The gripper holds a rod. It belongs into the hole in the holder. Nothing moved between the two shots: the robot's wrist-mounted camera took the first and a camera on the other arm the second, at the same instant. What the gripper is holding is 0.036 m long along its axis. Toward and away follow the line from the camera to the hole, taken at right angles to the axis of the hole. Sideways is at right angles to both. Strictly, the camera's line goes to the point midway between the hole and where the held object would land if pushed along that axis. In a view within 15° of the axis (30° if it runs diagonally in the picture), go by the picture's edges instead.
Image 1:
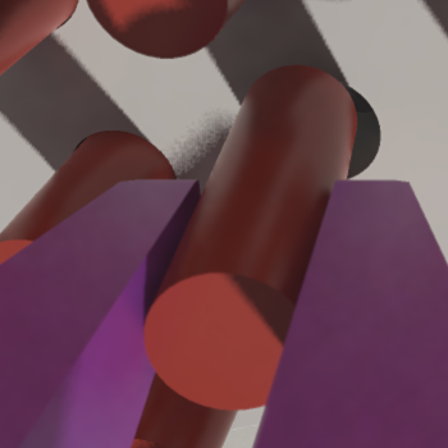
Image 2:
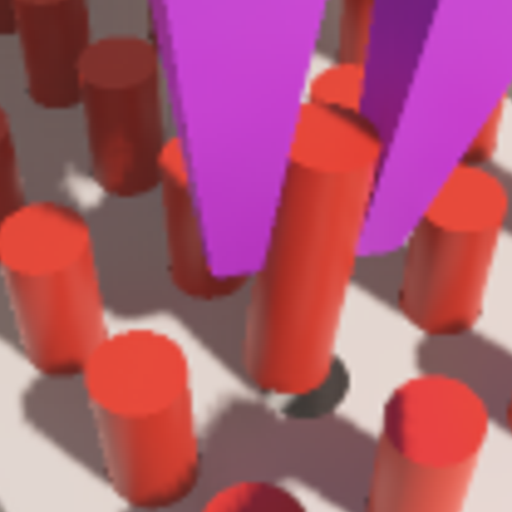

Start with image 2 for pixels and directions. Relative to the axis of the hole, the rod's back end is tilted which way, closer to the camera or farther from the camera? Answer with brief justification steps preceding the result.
If it were straight, the rod would be seen about 34° from end-on
It's seen about 39° from end-on
Its back end leans 39 - 34 = 5° farther from the camera, so its tip points closer to the camera
Final answer: farther
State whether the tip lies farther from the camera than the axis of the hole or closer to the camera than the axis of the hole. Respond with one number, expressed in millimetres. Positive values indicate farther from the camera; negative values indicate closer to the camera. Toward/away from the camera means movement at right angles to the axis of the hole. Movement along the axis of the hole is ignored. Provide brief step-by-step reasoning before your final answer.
Image 2: tip at (286, 359), hole at (304, 380)
Image 1: tip at (299, 118), hole at (323, 131)
Let g be the gap along the axis, d the offset away from image 2's camera, and s the offset to the right in image 2
s ≈ -2.3 mm
In image 2 it looks 2.4 mm out along the axis: 0.55 g + 0.84 d + 0.01 s = 2.4
In image 1 it looks -0.1 mm out along the axis: 0.49 g - 0.86 d - 0.11 s = -0.1
Solving: g = 2.0 mm, d = 1.6 mm
Final answer: 1.6
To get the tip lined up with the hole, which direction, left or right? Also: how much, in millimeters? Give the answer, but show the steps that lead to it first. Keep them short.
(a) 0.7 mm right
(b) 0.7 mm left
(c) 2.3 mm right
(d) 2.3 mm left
Tip at (286, 359), hole at (304, 380)
Gap along the axis ≈ 2.1 mm
Pushed straight in, it lands at (286, 368)
Its miss has a component of 18.9 px left
Scale that way ≈ 8.18 px/mm
Offset = 18.9 / 8.18 = 2.3 mm
Final answer: c
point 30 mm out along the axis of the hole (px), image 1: (231, 316)
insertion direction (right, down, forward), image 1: [0.10, -0.48, 0.87]
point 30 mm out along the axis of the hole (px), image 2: (313, 216)
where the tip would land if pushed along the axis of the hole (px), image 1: (304, 109)
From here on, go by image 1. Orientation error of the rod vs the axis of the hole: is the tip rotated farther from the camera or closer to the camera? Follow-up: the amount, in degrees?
5° farther
